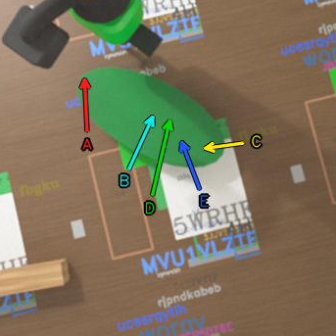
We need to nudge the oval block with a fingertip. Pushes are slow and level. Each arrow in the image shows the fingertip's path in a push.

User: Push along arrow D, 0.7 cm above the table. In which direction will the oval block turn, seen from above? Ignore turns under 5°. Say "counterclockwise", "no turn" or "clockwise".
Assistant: counterclockwise
